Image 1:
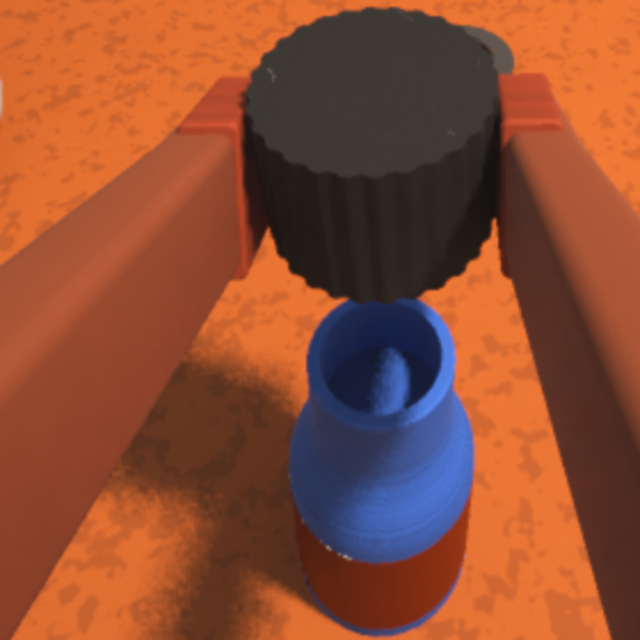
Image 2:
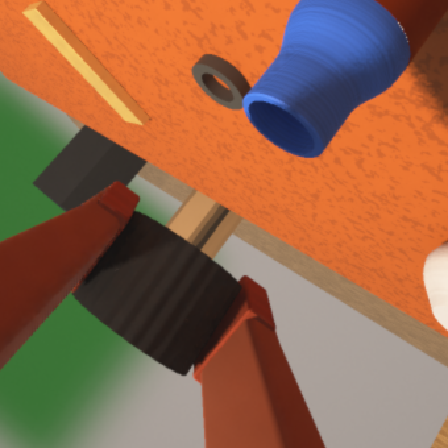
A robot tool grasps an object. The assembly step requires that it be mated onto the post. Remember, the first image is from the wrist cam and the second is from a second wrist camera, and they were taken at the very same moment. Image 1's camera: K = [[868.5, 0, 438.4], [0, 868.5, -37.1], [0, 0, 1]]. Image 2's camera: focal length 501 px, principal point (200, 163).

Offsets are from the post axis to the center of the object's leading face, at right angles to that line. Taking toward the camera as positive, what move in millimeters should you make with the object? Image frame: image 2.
-3.0 mm
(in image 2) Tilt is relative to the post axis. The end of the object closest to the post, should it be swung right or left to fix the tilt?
It should be swung right.
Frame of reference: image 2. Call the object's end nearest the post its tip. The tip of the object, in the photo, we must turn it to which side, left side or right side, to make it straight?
right
